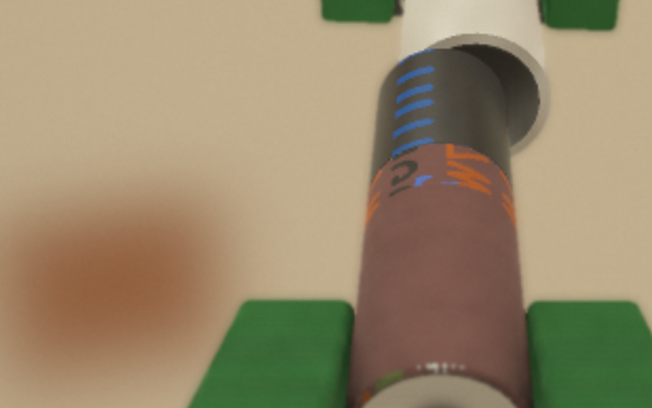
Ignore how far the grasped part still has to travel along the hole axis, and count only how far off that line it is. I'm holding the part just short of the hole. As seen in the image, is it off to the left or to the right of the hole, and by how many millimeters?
To the left, 3.7 mm
